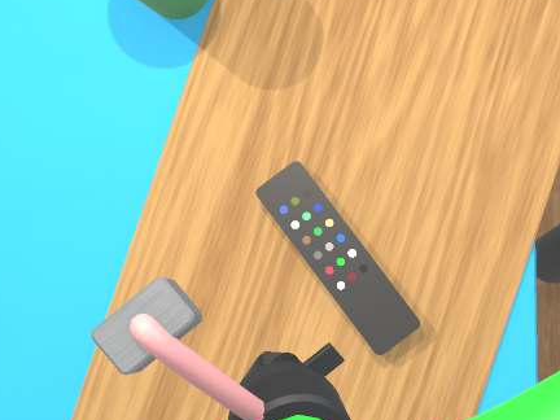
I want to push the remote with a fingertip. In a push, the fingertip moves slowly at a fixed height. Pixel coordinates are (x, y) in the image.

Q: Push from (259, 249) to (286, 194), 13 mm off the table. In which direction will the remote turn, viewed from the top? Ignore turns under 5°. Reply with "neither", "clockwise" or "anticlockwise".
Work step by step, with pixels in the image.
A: In the image, it goes mostly up.
The center of mass is at (338, 258).
The push's line passes left of the center of mass.
Pushing up, left of the center of mass, turns it clockwise.
Answer: clockwise
